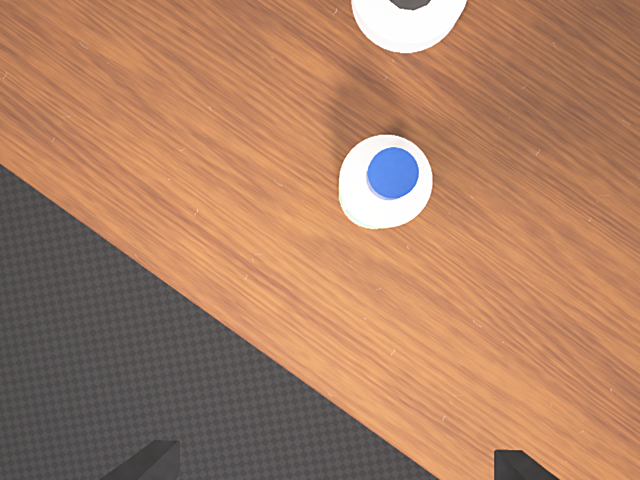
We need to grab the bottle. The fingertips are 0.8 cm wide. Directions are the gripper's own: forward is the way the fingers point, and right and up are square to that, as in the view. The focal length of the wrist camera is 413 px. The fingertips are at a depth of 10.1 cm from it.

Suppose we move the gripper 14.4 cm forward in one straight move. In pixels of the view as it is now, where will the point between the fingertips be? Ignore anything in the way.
(335, 327)

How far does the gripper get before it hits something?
All the way

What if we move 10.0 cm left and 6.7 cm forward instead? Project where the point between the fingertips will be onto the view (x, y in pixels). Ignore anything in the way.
(94, 364)

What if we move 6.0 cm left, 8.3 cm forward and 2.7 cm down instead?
(201, 414)

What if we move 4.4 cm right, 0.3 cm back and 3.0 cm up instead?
(523, 342)

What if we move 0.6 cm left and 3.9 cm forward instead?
(316, 396)

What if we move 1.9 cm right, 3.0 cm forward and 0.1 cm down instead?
(394, 412)

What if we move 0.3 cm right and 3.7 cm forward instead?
(344, 400)
